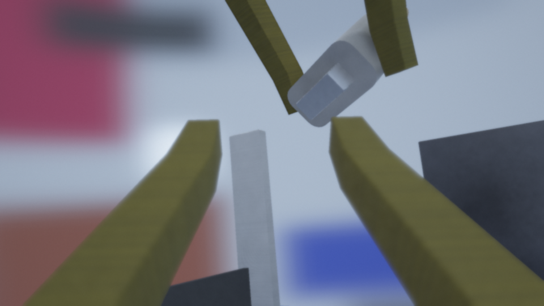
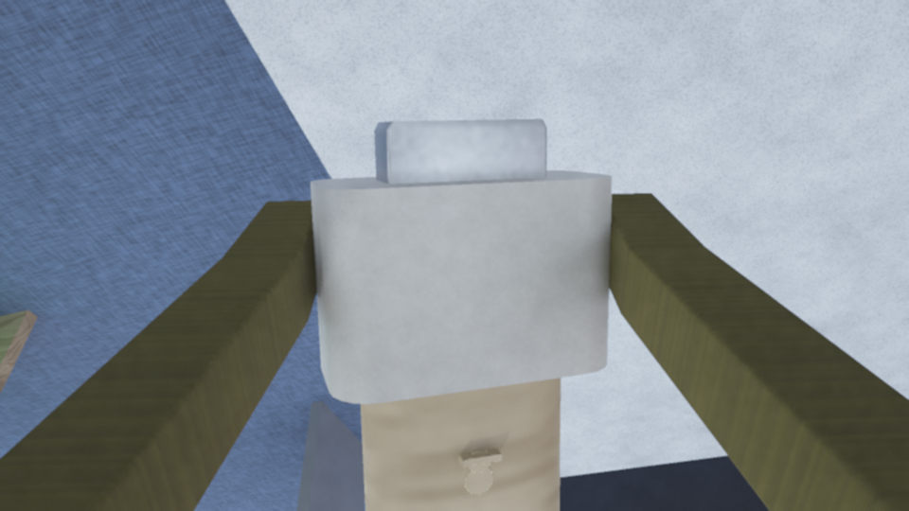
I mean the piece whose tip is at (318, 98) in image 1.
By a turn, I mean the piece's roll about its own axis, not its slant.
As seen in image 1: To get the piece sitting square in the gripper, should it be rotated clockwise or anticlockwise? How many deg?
16° clockwise
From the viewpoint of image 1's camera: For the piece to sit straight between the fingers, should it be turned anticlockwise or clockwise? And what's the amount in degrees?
16° clockwise
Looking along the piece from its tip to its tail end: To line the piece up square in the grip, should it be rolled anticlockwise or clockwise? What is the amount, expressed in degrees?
16° clockwise
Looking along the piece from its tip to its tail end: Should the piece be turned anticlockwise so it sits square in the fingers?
No
